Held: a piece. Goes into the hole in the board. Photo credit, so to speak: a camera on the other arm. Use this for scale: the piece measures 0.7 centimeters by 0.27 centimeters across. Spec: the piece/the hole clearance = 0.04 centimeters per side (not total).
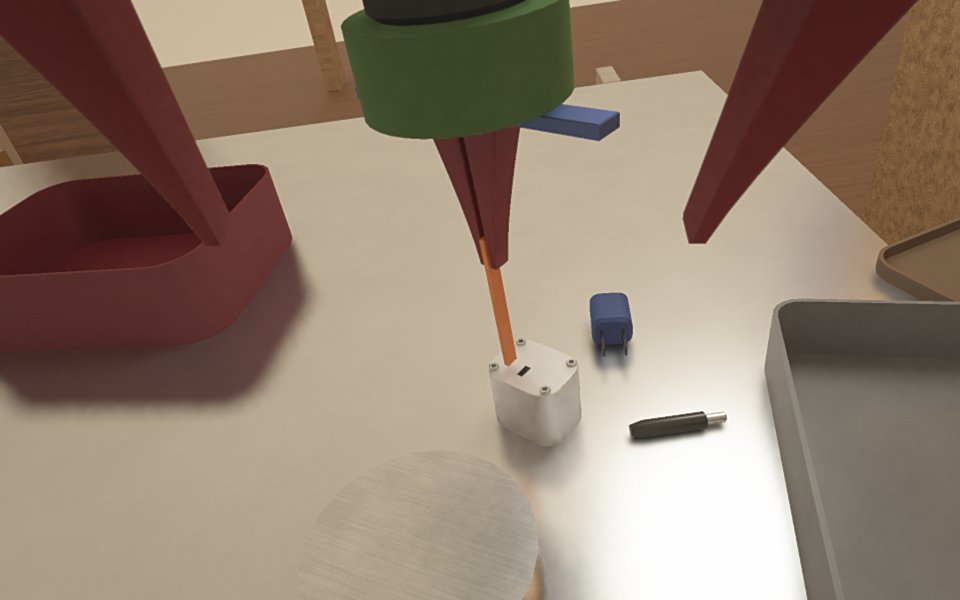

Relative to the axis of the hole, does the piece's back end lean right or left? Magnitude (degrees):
2° left
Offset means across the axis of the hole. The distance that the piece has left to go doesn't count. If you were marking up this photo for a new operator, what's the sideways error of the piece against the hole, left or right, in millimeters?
Left, 6.0 mm
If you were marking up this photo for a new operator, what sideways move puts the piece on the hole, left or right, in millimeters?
Right, 6.0 mm
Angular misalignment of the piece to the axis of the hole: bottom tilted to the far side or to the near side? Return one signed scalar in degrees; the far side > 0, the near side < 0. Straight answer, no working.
0
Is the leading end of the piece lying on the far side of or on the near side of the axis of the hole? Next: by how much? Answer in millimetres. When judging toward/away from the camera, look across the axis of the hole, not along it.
3.9 mm to the far side
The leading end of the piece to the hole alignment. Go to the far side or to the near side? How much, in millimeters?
3.9 mm to the near side
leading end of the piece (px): (510, 362)
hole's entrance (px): (523, 371)
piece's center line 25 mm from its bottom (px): (503, 324)
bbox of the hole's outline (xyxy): [516, 365, 530, 376]
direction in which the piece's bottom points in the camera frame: [0.17, 0.81, 0.57]
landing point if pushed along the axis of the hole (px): (511, 367)
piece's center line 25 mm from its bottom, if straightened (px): (505, 324)
